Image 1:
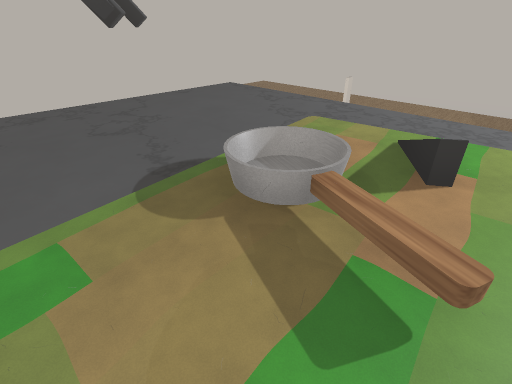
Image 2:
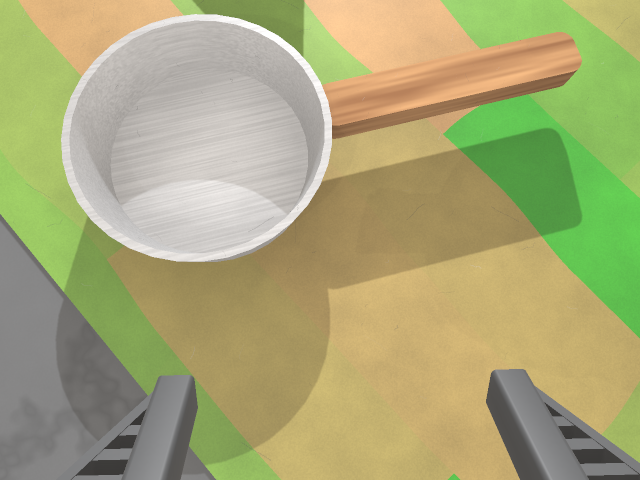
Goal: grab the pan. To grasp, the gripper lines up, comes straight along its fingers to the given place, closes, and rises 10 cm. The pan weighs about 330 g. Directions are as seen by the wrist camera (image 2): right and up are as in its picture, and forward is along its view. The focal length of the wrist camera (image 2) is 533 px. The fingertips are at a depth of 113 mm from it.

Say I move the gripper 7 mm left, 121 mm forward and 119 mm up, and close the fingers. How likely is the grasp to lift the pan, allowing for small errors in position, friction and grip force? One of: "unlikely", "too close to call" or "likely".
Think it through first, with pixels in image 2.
Open fingertips: (245, 41) and (385, 42)
Their height above the table: 47 mm
Way in: clear.
Between the pads: nothing. They close 13 mm short of it.
Answer: unlikely

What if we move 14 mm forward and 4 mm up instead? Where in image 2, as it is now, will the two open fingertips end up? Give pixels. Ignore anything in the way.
(210, 356) and (469, 352)
